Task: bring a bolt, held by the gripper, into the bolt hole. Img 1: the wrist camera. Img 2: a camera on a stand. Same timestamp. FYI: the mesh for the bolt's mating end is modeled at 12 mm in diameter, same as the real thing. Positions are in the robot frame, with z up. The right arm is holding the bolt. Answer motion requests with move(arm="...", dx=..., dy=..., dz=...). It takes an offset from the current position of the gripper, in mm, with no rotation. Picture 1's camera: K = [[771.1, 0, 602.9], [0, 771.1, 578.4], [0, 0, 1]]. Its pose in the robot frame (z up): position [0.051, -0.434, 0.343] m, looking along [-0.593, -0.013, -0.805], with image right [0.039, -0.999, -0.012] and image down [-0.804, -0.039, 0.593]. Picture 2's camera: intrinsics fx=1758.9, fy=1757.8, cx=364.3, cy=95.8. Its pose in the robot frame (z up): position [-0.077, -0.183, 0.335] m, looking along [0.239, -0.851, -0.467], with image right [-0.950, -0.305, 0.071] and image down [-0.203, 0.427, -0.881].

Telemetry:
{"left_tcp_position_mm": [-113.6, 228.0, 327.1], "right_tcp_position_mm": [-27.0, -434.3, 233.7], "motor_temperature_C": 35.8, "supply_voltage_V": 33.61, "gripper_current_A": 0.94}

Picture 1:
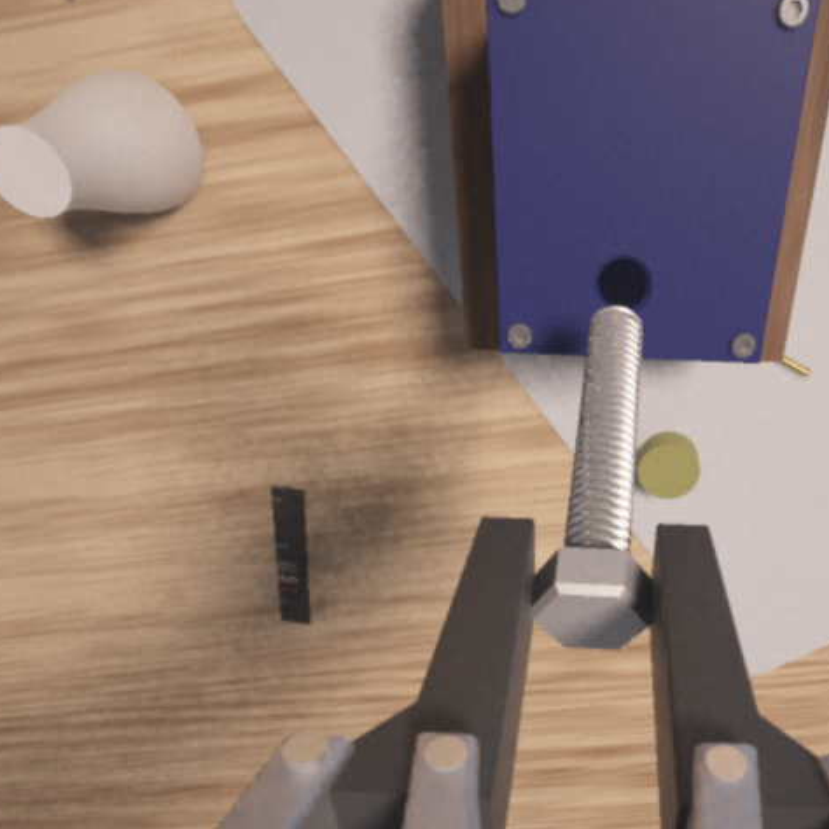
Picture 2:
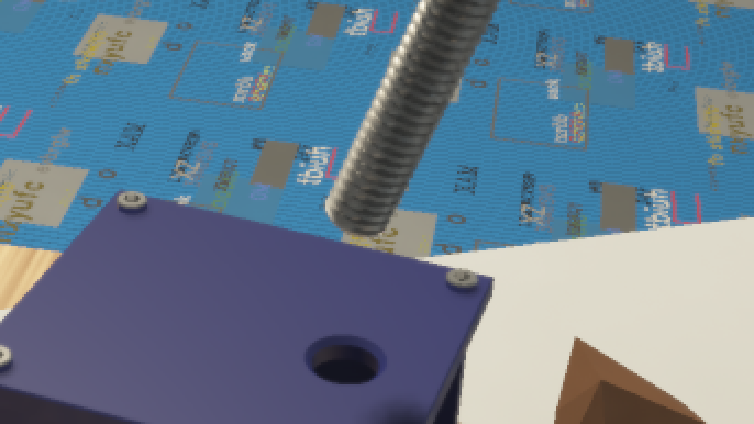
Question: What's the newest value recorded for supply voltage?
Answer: 33.61 V

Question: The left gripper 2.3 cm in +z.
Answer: move(arm="left", dx=0.0, dy=0.0, dz=23.0)
